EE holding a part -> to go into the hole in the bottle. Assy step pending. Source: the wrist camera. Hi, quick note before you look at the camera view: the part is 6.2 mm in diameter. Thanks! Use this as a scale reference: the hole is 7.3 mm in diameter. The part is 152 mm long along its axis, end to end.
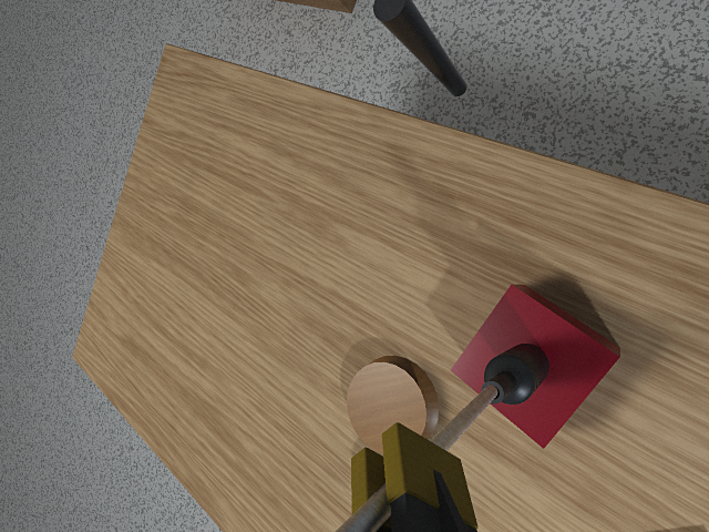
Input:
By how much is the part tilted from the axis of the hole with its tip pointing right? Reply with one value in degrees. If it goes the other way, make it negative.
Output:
-1

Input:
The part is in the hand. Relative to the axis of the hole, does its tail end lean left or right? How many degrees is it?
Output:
1 deg right

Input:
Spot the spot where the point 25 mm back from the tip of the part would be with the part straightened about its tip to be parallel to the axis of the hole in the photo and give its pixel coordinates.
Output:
(476, 403)

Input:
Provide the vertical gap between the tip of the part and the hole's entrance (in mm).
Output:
13.3

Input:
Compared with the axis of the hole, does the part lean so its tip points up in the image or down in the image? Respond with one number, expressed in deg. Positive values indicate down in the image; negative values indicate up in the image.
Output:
-2

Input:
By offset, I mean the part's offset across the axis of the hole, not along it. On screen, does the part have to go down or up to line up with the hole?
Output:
Down

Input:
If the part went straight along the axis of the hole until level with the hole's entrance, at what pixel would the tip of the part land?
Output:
(497, 386)

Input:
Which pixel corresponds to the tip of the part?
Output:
(491, 391)

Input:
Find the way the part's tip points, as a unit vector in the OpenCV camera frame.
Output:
[0.49, 0.02, 0.87]

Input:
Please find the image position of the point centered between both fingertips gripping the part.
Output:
(406, 458)

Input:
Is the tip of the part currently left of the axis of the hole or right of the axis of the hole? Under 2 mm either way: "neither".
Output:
Right

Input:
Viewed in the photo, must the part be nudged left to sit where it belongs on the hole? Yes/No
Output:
Yes

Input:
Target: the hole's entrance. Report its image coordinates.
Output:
(492, 392)

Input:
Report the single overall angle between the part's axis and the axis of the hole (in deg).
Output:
2
